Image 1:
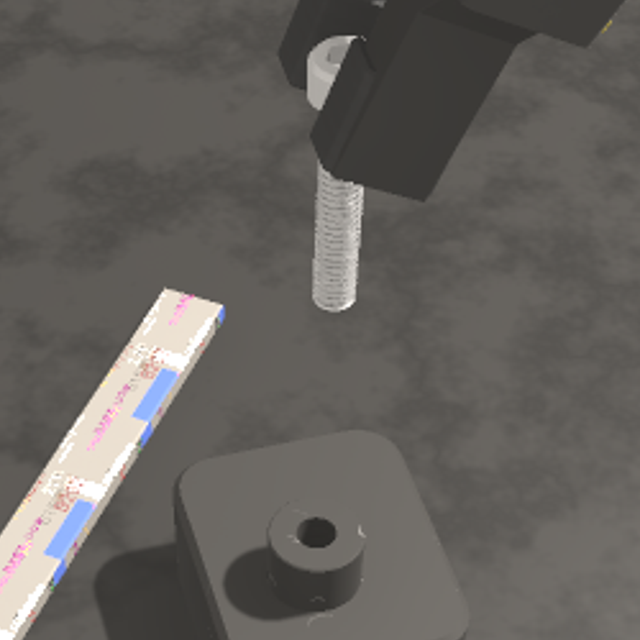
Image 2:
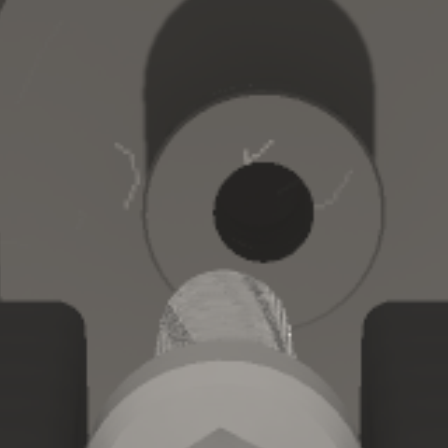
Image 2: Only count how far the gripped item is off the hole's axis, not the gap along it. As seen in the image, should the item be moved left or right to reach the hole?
Right
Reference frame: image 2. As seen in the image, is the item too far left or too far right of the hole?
Too far left
